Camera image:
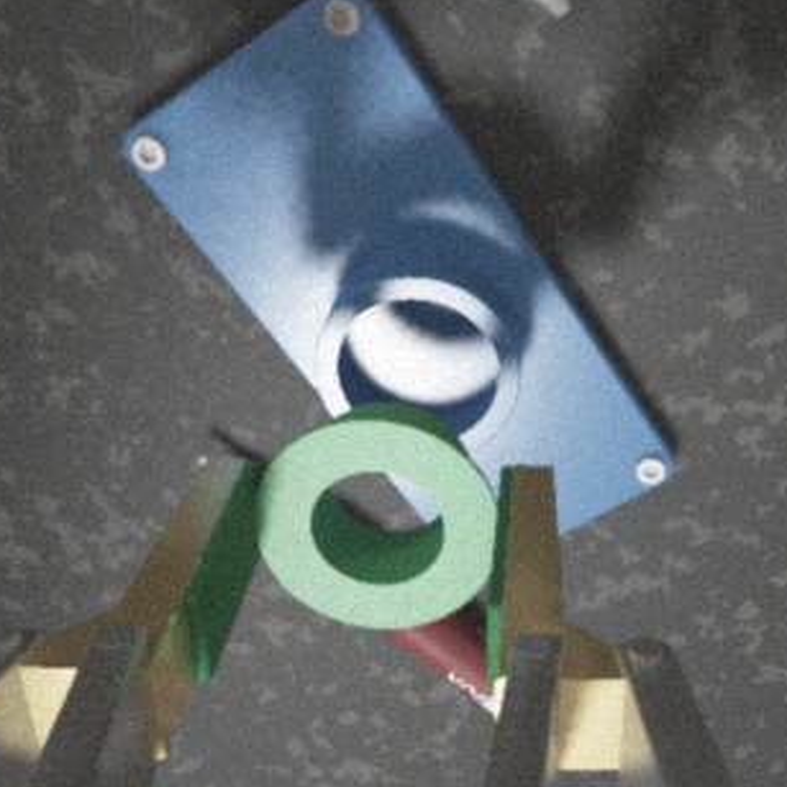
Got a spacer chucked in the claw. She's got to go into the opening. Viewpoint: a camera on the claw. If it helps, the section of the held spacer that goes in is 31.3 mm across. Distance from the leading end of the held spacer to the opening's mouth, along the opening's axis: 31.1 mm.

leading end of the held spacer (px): [390, 477]
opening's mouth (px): [417, 374]
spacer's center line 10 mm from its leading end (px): [383, 505]
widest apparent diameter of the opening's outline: 165 px
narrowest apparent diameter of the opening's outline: 144 px
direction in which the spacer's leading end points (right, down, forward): [0.01, -0.51, 0.86]
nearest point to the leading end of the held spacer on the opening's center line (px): [399, 451]
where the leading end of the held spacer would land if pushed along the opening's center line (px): [409, 398]

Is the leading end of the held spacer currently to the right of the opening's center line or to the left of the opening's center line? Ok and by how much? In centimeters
0.04 cm left

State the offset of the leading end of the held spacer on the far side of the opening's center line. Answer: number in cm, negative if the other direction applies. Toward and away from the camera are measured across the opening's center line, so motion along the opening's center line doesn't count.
+0.61

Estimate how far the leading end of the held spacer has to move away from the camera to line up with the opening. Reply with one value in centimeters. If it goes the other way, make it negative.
-0.61

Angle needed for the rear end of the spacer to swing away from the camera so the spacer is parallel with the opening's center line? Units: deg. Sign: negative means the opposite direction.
+2

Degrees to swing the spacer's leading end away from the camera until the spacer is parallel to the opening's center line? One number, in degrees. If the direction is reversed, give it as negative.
-2
